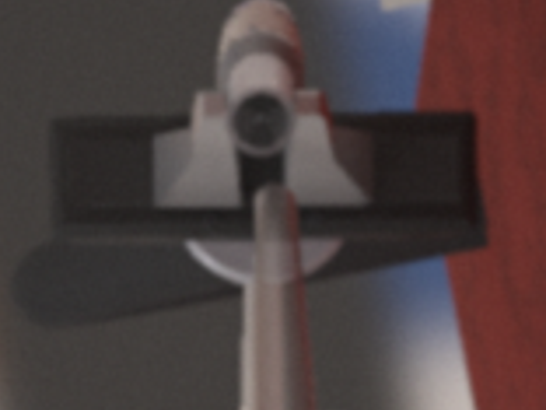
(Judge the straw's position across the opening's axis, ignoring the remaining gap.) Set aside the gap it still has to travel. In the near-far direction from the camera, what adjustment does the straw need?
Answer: Move it nearer the camera.

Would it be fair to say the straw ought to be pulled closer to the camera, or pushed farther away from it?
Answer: pulled

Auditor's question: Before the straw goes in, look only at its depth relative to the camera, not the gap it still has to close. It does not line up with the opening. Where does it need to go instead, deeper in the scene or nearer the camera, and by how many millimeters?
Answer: Nearer the camera, 12.1 mm

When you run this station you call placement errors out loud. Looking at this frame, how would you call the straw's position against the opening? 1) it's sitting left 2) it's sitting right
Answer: 2

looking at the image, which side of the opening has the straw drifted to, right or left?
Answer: right

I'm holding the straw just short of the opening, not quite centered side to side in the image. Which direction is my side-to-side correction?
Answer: Leftward.
